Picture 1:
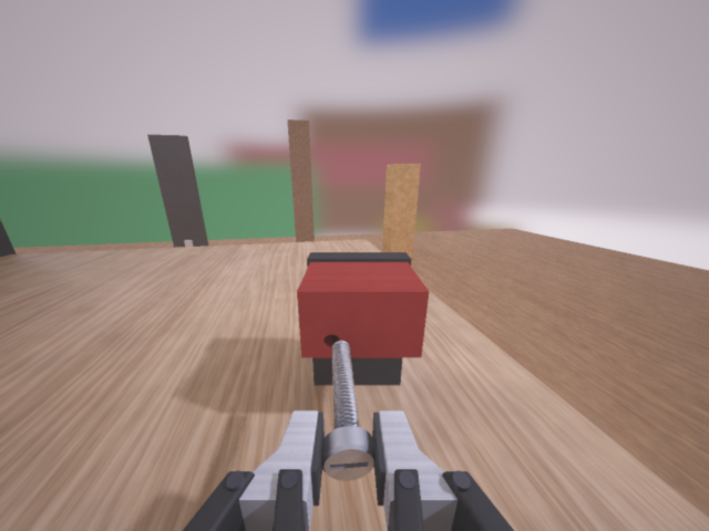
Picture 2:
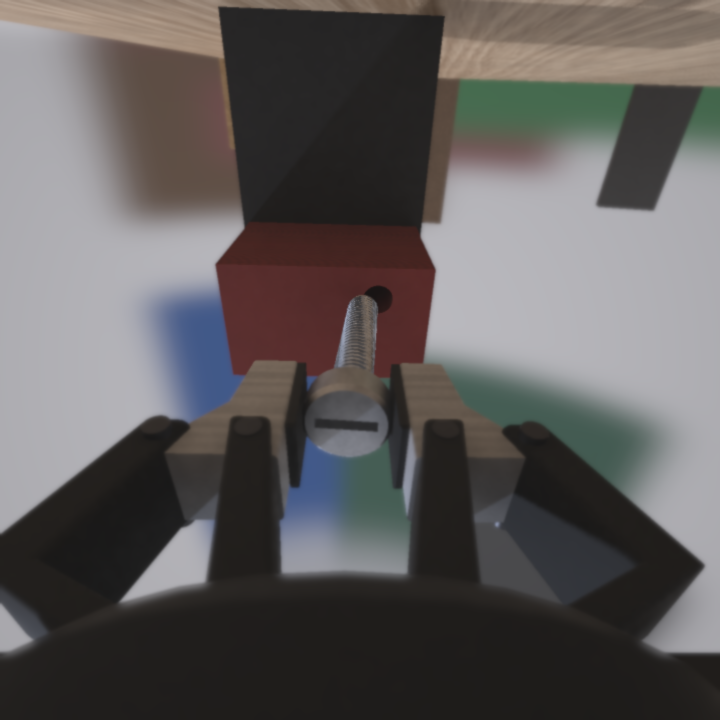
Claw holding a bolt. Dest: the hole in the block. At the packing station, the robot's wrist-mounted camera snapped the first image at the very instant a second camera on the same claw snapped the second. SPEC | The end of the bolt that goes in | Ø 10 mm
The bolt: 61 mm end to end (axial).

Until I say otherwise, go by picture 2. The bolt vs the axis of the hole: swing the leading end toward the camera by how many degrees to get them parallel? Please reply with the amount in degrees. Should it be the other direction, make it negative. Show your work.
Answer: Leading end at (362, 308)
50 mm back along its center line: (350, 393)
If it were straight, that would be at (366, 402)
The difference has a component of 9.8 px toward the camera
At about 3.47 px/mm, that's 9.8 / 3.47 = 2.8 mm
Its back end leans asin(2.8 / 50) = 3° that way, so its leading end points away from the camera
=> 3

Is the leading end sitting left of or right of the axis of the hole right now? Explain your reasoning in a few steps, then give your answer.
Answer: Leading end at (362, 308), hole at (377, 299)
Gap along the axis ≈ 5.8 mm
Pushed straight in, it lands at (362, 300)
Its miss has a component of 15.3 px left
Scale that way ≈ 2.92 px/mm
Offset = 15.3 / 2.92 = 5.2 mm
=> left

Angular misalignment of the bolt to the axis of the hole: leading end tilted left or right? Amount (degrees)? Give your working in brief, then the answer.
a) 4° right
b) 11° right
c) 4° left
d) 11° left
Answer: Leading end at (362, 308)
50 mm back along its center line: (350, 393)
If it were straight, that would be at (366, 402)
The difference has a component of 15.0 px left
At about 4.37 px/mm, that's 15.0 / 4.37 = 3.4 mm
Its back end leans asin(3.4 / 50) = 4° that way, so its leading end points right
=> a

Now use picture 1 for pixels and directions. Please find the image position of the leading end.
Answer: (340, 347)

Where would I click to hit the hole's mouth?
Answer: (332, 342)

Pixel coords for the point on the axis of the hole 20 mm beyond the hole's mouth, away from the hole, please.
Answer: (329, 365)

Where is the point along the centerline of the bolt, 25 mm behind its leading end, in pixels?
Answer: (343, 382)

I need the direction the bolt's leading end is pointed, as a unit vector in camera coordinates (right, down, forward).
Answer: [-0.07, -0.38, 0.92]

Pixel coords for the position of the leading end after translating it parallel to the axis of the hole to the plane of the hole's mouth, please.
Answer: (341, 341)
